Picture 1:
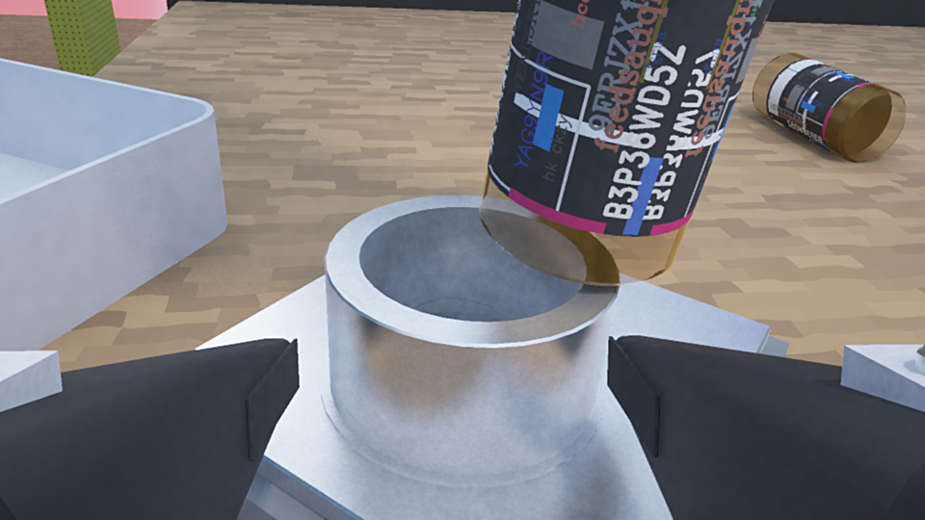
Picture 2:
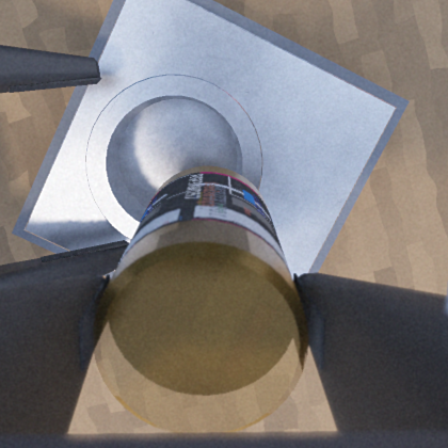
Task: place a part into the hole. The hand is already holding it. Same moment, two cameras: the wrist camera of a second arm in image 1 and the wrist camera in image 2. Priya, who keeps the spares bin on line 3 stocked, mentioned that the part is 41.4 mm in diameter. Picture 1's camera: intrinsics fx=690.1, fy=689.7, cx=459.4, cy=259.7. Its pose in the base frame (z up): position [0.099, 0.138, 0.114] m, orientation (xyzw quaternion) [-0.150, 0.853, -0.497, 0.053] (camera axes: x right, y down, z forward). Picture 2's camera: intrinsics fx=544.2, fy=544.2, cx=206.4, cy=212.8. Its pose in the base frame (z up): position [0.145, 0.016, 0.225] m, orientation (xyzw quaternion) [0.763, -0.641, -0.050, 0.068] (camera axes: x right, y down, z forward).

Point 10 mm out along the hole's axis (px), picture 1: (476, 211)
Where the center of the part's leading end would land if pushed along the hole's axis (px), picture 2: (207, 225)
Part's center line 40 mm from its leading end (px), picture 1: (628, 43)
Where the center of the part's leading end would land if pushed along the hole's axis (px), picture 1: (573, 242)
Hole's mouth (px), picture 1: (472, 256)
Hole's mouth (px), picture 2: (174, 165)
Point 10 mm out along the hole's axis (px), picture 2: (172, 167)
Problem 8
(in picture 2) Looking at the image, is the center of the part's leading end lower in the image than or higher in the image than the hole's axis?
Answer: Lower
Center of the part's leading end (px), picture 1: (574, 234)
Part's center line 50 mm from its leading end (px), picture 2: (204, 284)
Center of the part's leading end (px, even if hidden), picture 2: (207, 226)
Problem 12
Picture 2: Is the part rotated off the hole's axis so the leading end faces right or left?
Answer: Right
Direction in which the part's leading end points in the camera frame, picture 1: [-0.15, 0.83, 0.53]
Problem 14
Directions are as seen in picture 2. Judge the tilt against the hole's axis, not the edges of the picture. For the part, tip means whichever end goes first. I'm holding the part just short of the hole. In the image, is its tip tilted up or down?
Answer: Up
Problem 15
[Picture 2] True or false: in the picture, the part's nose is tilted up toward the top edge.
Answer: True
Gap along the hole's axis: 2.0 mm
